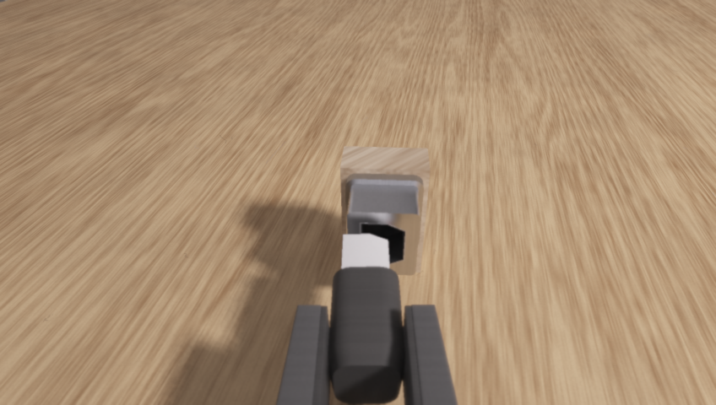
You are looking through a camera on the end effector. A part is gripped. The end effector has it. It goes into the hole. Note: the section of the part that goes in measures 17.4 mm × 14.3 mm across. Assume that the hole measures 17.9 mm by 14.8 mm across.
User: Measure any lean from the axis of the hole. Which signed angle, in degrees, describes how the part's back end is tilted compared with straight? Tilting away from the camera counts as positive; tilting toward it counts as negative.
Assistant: +2°
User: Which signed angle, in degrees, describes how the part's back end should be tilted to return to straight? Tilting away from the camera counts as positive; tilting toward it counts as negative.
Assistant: -2°
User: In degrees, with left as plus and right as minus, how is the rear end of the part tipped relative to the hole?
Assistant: -3°
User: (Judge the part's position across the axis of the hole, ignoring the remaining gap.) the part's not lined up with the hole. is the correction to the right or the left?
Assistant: to the right
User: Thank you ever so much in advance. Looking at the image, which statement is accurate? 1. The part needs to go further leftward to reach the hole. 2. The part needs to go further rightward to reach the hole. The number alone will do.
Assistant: 2
